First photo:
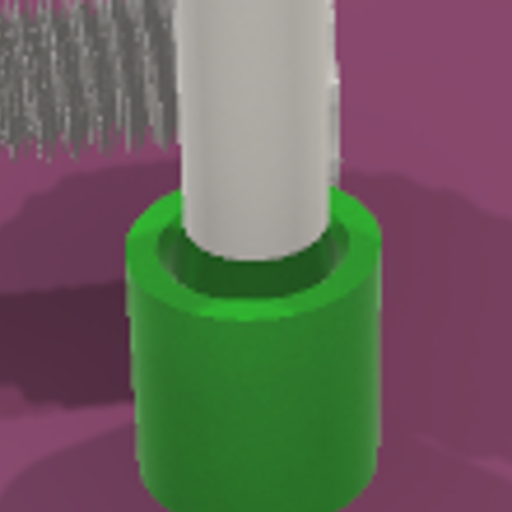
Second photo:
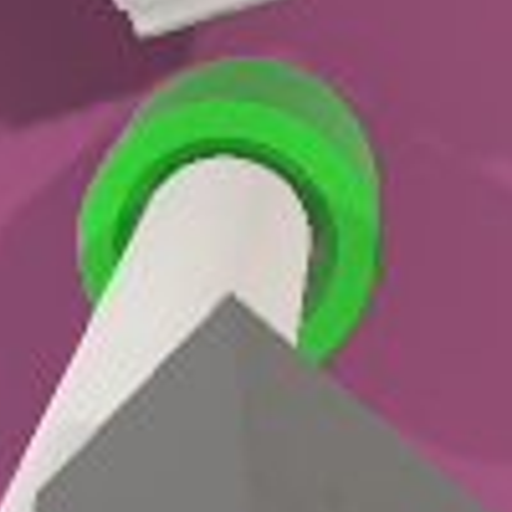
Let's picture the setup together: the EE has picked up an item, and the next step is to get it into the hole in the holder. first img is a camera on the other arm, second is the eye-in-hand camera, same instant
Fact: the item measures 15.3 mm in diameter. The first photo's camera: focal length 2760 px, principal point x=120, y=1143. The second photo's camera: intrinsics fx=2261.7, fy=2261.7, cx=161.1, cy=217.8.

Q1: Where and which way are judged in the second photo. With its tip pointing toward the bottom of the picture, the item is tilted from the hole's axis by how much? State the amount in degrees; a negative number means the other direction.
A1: 0.0
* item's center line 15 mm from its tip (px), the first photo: x=253, y=88

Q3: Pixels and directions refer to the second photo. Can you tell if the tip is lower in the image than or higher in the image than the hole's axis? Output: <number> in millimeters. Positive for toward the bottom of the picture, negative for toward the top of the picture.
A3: -1.2
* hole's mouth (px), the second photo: x=225, y=247
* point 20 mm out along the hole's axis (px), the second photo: x=208, y=301
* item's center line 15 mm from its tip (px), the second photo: x=212, y=280
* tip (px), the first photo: x=255, y=218
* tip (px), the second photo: x=225, y=240
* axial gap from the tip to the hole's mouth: 2.3 mm
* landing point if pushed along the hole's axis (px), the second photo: x=226, y=234
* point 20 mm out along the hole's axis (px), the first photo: x=248, y=69
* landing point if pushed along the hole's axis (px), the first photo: x=256, y=238
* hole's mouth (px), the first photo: x=252, y=244

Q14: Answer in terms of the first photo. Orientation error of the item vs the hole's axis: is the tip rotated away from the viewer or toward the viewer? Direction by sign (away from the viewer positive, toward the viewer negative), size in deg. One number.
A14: 0.1
